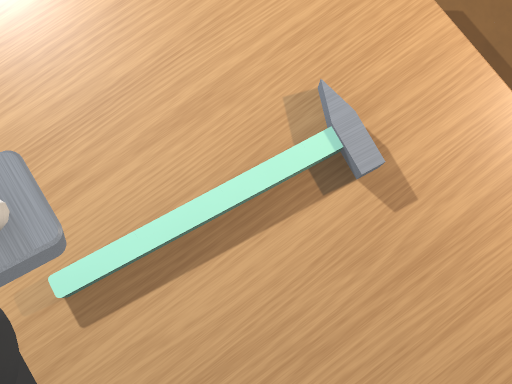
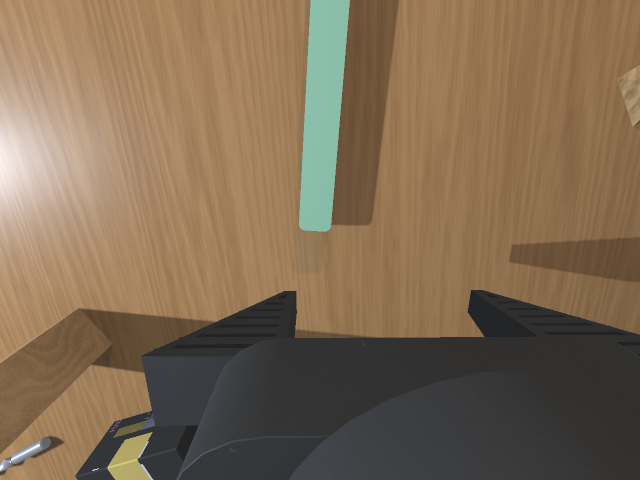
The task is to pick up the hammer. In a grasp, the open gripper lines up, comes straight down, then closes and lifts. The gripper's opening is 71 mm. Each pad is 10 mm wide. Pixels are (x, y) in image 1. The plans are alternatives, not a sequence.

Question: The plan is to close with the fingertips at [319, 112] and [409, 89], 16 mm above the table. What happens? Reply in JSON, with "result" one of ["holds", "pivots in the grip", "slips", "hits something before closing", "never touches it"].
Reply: {"result": "holds"}

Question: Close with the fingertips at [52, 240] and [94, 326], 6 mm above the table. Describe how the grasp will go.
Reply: It swings in the fingers, since they grip too far from its center of mass.

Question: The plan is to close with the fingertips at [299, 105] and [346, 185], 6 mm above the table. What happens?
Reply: It's held firmly, and lifts cleanly.

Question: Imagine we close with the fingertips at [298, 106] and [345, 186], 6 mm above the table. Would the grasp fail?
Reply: No

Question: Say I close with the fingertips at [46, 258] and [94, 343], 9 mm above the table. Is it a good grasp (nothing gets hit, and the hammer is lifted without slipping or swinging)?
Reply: No

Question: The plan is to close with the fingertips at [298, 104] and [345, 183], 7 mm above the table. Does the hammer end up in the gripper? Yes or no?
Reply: Yes
